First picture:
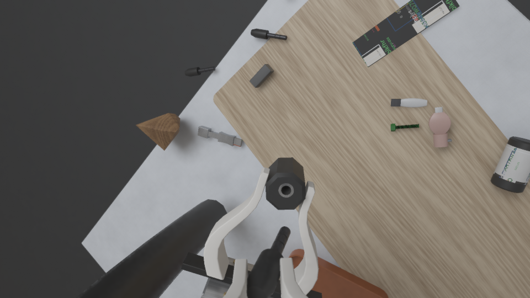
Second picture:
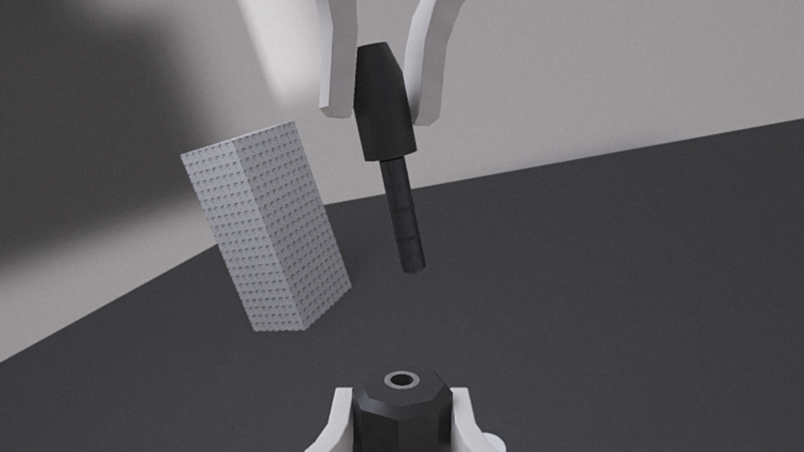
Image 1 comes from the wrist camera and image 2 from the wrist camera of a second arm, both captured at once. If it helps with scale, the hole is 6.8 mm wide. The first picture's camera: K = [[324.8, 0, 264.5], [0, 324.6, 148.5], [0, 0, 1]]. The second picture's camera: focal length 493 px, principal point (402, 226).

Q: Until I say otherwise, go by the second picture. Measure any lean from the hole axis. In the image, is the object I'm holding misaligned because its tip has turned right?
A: Yes
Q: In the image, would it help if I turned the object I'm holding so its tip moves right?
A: No
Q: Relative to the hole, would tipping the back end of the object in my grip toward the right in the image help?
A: Yes
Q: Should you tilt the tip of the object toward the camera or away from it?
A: toward
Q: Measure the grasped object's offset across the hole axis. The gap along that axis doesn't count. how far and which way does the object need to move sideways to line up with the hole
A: 3.2 mm left
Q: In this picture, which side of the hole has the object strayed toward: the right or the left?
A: It has strayed toward the right.
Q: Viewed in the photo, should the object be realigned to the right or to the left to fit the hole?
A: Left
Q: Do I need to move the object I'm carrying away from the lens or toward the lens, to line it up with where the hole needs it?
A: I need to move it away from the lens.
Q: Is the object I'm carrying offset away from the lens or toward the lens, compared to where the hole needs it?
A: It's offset toward the lens.
